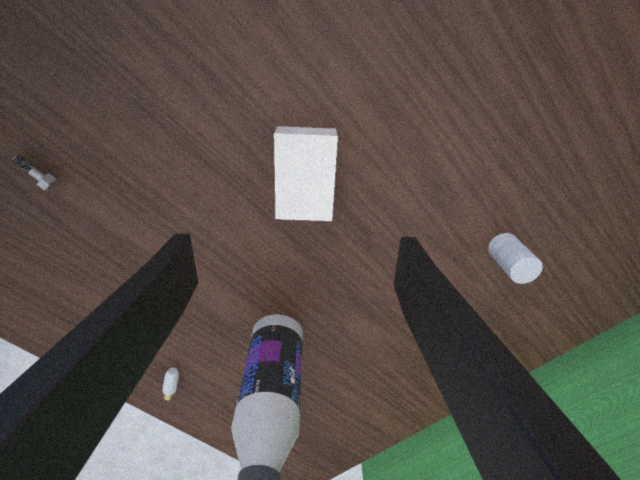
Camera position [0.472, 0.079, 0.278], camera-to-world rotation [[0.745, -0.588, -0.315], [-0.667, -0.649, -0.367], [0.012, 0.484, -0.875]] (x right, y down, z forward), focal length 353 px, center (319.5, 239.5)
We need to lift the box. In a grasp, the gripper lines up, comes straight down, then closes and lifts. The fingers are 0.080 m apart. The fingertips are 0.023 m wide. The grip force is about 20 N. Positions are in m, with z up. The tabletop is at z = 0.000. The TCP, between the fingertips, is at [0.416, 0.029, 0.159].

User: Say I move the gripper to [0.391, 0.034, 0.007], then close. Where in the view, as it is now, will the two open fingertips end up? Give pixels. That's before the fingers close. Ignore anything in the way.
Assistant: [226, 169] and [328, 171]

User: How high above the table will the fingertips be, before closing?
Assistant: 0.007 m

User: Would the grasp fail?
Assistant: Yes

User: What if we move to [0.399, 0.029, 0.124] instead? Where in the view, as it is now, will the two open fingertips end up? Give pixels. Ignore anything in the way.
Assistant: [194, 241] and [355, 243]

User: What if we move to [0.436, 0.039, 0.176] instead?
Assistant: [192, 231] and [439, 234]
